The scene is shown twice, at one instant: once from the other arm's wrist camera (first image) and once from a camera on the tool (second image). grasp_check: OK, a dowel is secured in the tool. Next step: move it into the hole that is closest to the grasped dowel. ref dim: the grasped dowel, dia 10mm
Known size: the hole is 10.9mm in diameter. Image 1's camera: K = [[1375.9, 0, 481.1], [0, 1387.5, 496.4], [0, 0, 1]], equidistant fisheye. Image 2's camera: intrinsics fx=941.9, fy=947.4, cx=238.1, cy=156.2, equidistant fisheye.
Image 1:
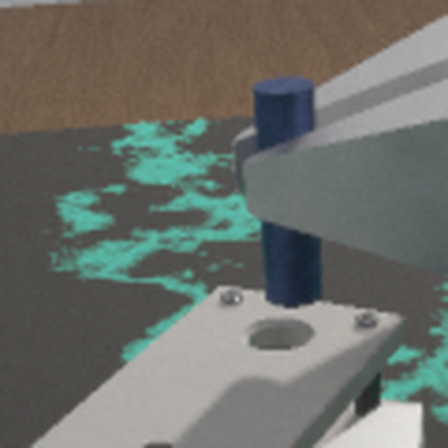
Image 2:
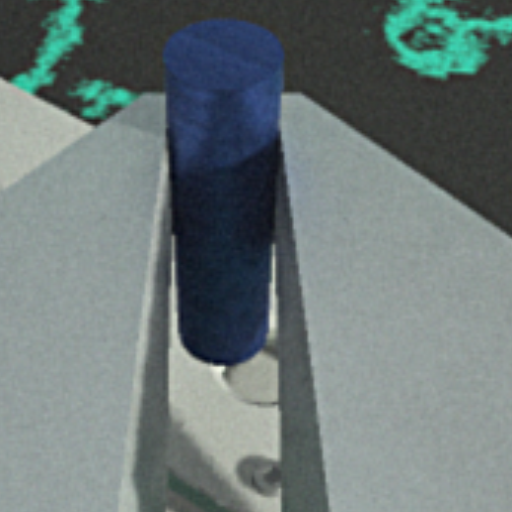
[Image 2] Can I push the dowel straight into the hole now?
Not yet. Move the dowel 4.9 mm to the right and 2.4 mm away from the viewer. Then push it straight in.

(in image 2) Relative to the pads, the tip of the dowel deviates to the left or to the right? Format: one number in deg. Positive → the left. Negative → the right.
0
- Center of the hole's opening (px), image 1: [278, 333]
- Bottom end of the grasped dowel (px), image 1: [294, 296]
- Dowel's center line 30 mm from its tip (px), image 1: [285, 127]
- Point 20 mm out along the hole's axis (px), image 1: [274, 228]
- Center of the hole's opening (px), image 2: [265, 358]
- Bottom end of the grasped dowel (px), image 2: [223, 329]
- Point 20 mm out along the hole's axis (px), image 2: [268, 248]
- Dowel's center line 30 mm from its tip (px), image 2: [223, 118]
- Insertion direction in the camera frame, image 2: [0.01, 0.73, 0.68]
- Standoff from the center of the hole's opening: 9.2 mm
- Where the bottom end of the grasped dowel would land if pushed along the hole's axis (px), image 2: [224, 375]
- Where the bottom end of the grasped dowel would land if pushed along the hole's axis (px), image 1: [295, 344]

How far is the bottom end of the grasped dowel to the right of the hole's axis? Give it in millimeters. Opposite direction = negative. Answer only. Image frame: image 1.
3.1
